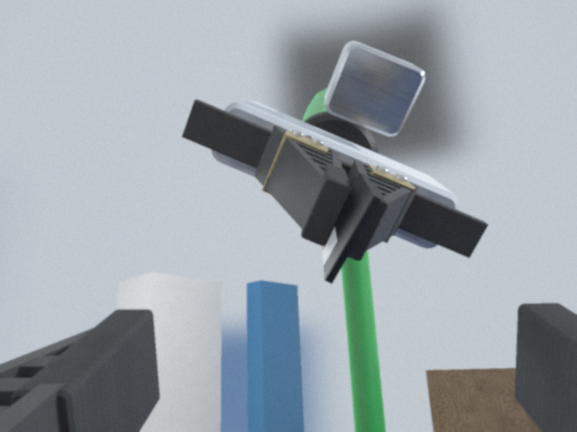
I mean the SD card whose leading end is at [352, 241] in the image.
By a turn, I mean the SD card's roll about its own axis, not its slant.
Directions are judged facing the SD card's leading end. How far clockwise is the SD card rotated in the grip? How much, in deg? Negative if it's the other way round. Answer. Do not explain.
4

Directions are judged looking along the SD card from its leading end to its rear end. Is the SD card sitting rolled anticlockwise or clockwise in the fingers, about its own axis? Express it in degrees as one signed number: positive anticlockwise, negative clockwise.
-4

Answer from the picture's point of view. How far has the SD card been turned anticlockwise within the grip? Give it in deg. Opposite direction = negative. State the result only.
-4

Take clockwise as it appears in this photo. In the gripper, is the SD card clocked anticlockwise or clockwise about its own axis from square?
Clockwise
